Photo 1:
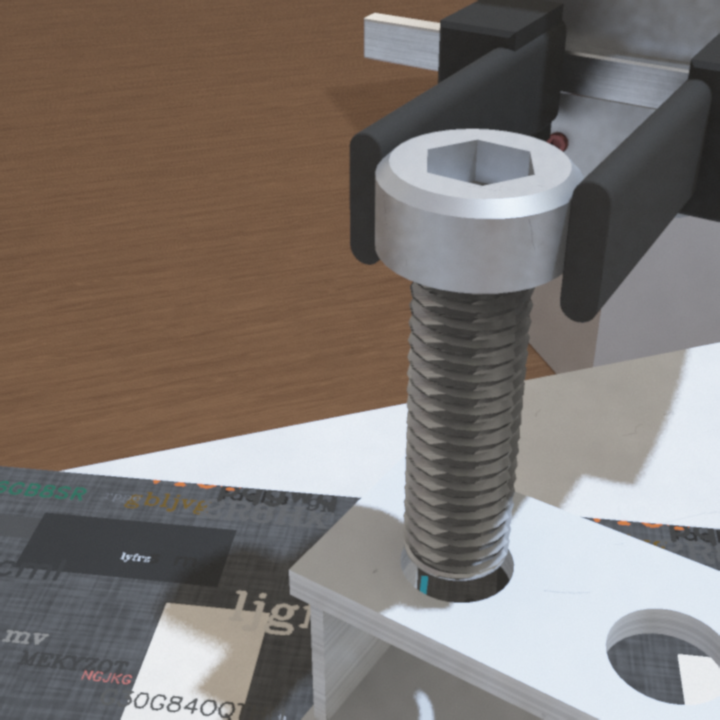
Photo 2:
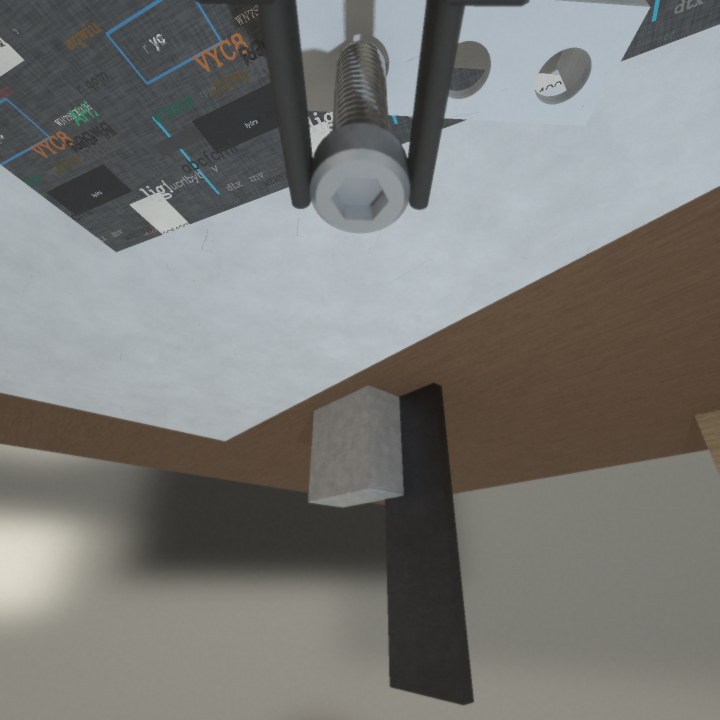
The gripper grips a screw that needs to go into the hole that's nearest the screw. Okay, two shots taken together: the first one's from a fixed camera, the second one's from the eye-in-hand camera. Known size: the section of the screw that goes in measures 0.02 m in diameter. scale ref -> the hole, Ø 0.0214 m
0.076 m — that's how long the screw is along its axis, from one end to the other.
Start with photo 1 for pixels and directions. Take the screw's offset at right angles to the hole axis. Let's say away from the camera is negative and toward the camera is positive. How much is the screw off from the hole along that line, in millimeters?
-1 mm
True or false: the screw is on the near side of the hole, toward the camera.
False
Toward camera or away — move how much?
1 mm toward the camera.
